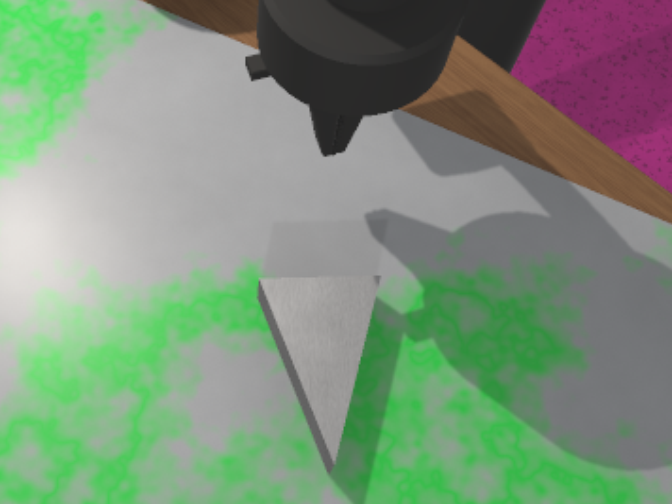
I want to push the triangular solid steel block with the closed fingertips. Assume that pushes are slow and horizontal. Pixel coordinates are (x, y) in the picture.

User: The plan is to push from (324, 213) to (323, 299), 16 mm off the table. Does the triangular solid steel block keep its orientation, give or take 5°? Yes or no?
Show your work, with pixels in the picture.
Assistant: In the picture, it goes mostly down.
The center of mass is at (321, 344).
The push's line passes through the center of mass.
Pushing down, through the center of mass, slides it with almost no turn.
Answer: Yes
